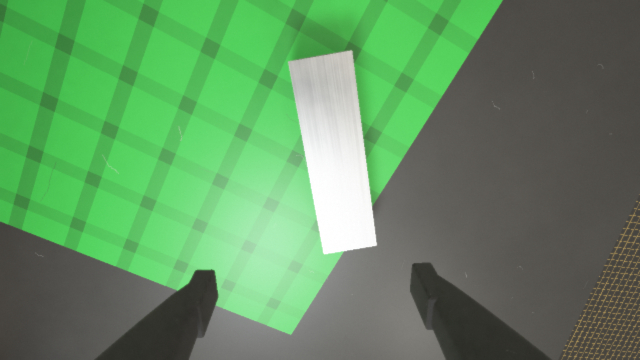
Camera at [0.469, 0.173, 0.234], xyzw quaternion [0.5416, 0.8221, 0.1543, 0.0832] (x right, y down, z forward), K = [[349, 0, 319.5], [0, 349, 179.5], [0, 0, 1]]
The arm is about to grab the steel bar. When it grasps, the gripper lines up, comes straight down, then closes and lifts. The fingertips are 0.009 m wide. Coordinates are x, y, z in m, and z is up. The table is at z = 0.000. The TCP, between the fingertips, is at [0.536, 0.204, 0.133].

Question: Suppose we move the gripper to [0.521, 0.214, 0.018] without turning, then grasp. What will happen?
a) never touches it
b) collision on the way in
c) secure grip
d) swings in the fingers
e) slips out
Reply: c

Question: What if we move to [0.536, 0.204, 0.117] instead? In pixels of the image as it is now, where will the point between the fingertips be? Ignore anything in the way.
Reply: [313, 255]

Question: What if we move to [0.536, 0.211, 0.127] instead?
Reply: [332, 276]

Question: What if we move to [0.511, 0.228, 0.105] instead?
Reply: [391, 209]

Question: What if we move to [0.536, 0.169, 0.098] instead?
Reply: [237, 203]

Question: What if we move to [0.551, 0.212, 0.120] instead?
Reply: [318, 295]

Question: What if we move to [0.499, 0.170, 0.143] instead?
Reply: [256, 157]

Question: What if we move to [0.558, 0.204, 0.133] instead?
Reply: [291, 325]
